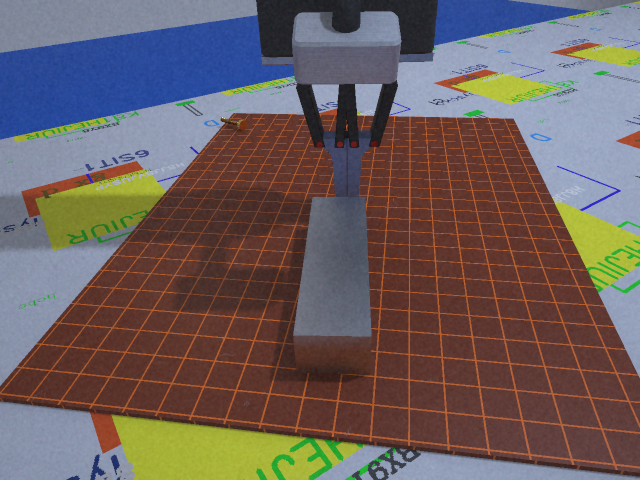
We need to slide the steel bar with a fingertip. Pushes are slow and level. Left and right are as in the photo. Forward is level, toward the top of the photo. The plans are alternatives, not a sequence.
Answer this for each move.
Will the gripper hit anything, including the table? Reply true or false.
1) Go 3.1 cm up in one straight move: false
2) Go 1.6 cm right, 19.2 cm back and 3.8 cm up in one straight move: true
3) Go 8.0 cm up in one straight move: false
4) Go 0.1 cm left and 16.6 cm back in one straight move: true
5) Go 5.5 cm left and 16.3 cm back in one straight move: true
